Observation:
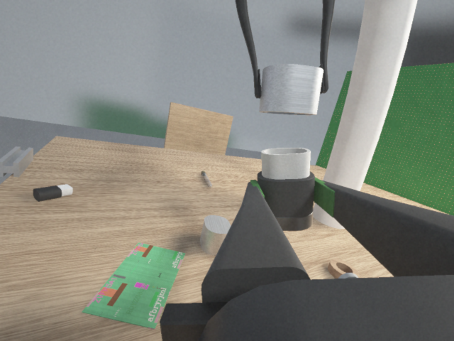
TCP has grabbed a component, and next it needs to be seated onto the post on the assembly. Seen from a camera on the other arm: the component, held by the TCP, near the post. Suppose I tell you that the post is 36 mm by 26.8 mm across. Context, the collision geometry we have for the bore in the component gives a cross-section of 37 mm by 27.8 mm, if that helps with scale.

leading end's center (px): (287, 113)
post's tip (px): (285, 150)
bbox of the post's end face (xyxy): [261, 147, 310, 154]
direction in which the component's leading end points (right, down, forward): [-0.06, 0.97, 0.24]
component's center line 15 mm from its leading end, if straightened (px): (287, 92)
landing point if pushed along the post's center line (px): (286, 150)
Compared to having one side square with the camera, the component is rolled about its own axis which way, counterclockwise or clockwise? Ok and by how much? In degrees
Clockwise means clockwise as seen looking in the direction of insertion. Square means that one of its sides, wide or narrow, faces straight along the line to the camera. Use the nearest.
28.0 degrees counterclockwise
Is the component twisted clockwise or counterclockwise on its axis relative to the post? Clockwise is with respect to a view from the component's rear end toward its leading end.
counterclockwise
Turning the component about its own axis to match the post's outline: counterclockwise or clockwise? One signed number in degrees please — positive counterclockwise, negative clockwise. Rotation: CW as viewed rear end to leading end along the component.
-19.3
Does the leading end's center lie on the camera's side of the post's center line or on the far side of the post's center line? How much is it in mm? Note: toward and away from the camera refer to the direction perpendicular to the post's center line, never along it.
Can't tell exactly from this view: somewhere between 1.0 mm to the camera's side and 16.0 mm to the far side. A closer look or another angle would help.
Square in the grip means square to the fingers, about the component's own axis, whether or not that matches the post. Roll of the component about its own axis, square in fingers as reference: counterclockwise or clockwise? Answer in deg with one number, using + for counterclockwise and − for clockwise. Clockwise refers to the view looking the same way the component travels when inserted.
15.1
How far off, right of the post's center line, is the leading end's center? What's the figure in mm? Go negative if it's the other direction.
1.0
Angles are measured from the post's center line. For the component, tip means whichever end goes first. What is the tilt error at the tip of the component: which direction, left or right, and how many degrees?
Left, 6.1°
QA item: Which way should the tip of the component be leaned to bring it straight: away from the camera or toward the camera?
The tip should be leaned 3.3° away from the camera.
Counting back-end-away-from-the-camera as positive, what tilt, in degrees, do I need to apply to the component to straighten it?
-3.3 degrees
